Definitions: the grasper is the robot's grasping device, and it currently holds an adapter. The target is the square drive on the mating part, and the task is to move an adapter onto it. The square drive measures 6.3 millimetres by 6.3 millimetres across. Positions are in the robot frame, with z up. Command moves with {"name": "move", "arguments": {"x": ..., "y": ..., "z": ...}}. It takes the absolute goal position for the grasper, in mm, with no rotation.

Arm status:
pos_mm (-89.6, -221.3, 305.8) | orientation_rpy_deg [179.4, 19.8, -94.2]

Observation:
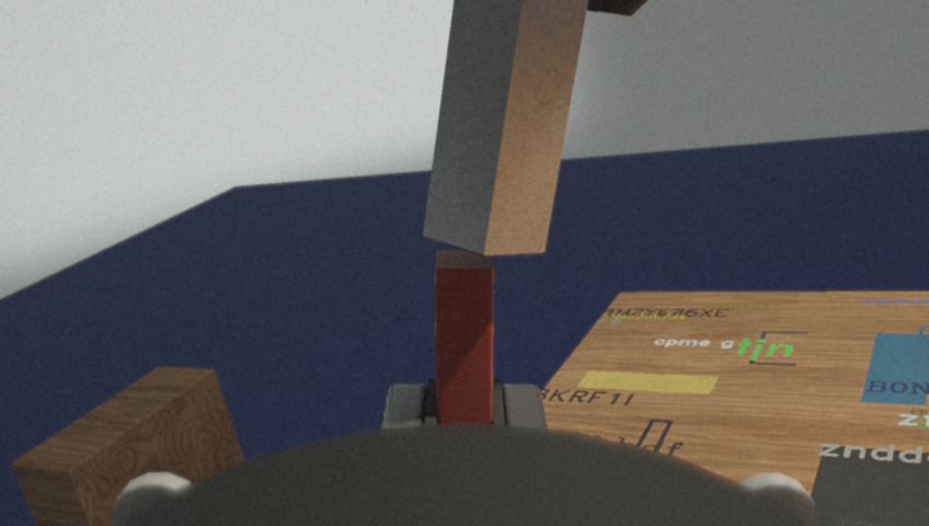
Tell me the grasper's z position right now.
305.8 mm
